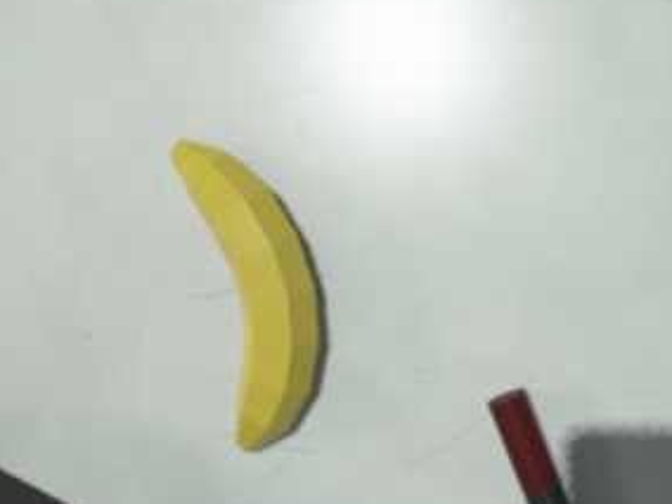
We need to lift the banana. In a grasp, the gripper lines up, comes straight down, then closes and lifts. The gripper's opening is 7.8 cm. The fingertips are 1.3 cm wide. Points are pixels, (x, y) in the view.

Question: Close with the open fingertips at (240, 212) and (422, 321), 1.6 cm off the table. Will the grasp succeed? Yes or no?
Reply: No
